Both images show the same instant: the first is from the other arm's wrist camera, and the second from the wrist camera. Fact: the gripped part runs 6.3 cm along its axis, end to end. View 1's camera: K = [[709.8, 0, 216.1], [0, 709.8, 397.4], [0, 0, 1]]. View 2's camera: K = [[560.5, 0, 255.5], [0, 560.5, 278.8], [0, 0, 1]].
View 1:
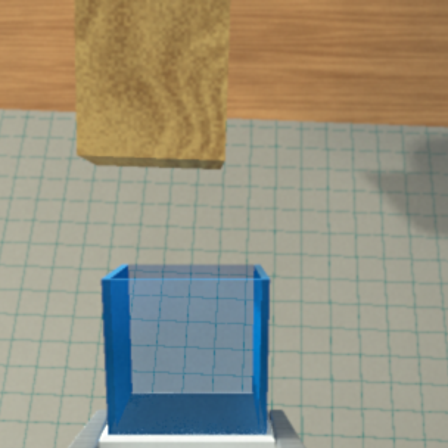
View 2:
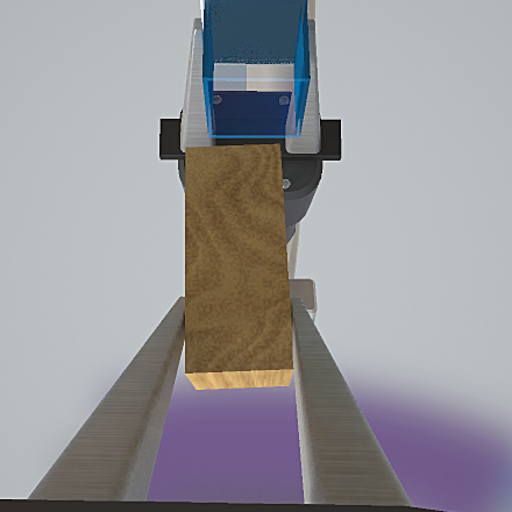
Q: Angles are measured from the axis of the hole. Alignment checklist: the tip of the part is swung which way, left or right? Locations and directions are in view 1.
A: left
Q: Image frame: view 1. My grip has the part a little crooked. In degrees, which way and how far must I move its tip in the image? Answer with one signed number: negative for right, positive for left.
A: -2°
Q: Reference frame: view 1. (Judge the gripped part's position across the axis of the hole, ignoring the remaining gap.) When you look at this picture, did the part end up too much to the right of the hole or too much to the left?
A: left
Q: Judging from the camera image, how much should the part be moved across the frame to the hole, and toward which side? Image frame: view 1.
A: 6.3 mm toward the right
